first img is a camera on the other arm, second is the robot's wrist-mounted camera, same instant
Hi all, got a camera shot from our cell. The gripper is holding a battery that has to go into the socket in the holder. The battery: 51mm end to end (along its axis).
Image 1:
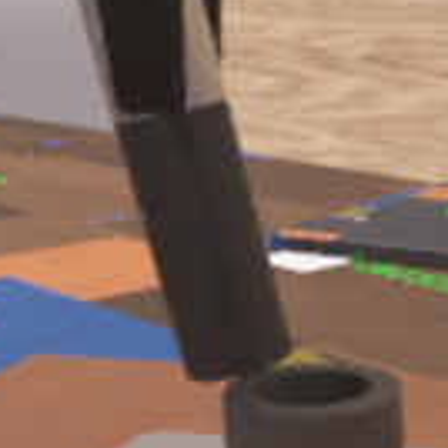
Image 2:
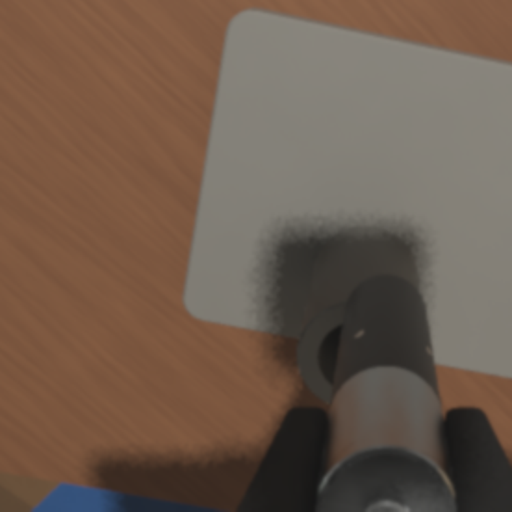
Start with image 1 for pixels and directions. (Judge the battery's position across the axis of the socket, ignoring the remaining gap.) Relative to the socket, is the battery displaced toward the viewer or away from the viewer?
Away from the viewer
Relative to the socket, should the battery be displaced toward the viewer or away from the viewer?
Toward the viewer
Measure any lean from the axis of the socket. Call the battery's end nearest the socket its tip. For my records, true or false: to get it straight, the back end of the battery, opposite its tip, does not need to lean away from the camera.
True
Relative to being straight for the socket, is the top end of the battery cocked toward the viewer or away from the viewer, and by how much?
Away from the viewer, 2°
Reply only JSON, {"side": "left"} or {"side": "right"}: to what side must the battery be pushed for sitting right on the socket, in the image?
{"side": "right"}
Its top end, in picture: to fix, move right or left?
right
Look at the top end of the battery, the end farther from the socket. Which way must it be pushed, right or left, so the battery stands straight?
Right
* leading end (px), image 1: (240, 364)
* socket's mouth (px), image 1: (312, 387)
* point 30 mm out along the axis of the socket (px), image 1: (301, 150)
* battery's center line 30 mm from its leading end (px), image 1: (178, 138)
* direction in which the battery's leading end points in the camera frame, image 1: [0.21, 0.94, 0.27]
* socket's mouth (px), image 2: (360, 358)
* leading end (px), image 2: (385, 314)
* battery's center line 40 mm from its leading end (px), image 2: (385, 456)
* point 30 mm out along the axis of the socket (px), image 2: (350, 504)
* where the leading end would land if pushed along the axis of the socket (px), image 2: (385, 309)
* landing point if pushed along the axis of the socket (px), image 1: (241, 376)
